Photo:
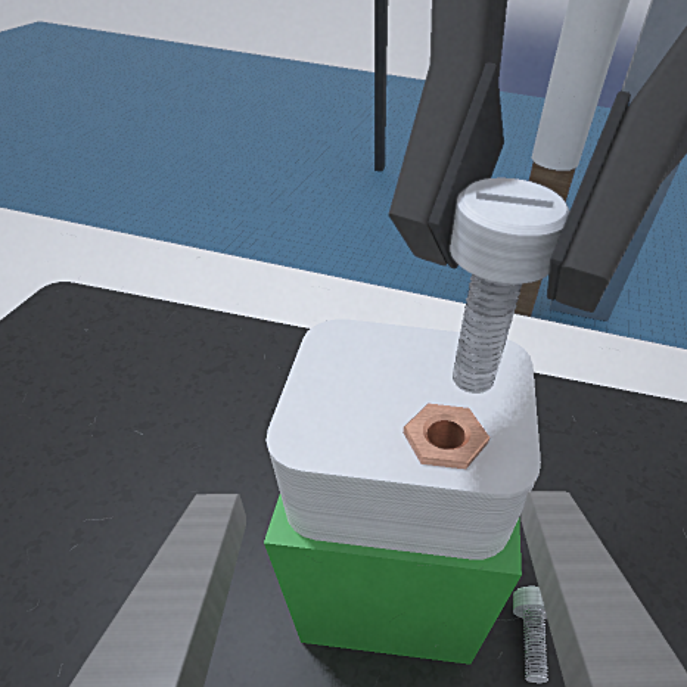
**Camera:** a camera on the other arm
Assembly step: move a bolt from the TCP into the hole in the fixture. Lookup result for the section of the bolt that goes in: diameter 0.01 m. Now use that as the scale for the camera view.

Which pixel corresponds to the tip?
(472, 379)
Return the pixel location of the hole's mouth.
(446, 431)
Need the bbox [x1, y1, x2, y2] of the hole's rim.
[427, 417, 466, 446]
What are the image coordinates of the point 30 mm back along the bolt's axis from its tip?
(502, 255)
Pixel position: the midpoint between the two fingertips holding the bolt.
(496, 266)
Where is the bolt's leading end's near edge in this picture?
(470, 393)
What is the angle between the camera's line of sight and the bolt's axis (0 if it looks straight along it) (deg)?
48.9°
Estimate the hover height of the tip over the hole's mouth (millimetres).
20 mm
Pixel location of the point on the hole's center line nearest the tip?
(457, 375)
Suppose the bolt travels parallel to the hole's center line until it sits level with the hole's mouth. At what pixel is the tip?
(460, 435)
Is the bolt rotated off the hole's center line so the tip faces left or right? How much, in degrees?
Left, 0.7°
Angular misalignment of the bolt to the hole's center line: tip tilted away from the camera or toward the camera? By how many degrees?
Away, 0.2°
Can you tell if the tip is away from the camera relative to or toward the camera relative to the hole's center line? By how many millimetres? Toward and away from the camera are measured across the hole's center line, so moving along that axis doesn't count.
Toward, 1 mm
